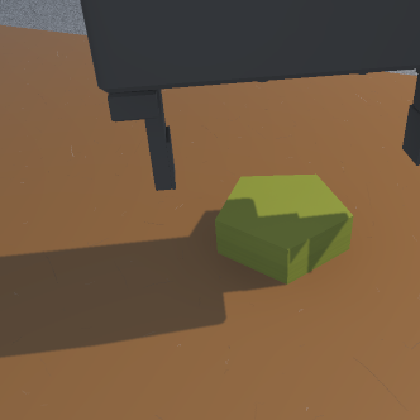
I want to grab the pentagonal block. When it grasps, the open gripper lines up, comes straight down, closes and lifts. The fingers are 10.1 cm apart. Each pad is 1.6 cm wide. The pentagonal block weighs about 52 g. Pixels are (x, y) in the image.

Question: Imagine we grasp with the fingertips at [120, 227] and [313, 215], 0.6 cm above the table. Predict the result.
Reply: A finger hits the pentagonal block on the way in.
